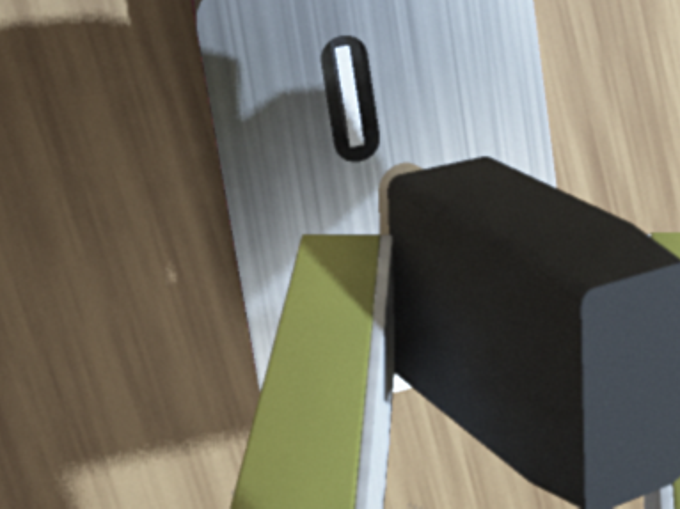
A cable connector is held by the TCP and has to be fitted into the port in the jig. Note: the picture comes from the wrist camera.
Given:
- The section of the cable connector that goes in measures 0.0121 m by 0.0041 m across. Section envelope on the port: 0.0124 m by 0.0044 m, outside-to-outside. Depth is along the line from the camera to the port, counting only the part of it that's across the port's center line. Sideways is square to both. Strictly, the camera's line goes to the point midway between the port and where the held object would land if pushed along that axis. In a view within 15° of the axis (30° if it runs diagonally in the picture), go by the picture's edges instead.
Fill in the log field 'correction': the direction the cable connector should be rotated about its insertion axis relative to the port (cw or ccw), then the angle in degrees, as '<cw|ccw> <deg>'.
ccw 7
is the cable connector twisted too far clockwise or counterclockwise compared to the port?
clockwise
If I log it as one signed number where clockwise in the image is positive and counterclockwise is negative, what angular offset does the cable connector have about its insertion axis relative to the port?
7°
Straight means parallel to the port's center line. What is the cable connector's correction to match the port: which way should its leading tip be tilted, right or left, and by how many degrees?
Right, 18 degrees
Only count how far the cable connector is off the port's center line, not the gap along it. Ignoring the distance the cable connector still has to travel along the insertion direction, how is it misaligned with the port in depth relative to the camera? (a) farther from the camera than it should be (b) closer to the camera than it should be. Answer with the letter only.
a
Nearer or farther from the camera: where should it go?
nearer
